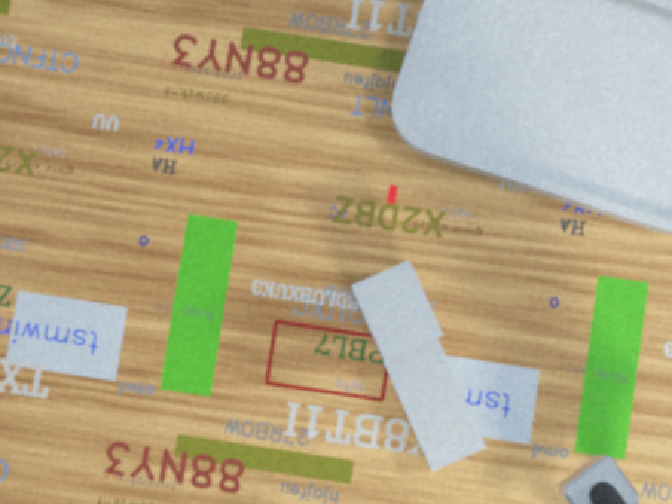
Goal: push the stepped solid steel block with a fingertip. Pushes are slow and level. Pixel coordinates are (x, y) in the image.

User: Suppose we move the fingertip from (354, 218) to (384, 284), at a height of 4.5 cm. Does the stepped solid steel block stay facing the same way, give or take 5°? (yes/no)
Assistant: yes

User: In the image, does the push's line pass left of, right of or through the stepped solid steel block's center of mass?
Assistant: Through it

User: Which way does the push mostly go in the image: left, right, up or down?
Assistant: down
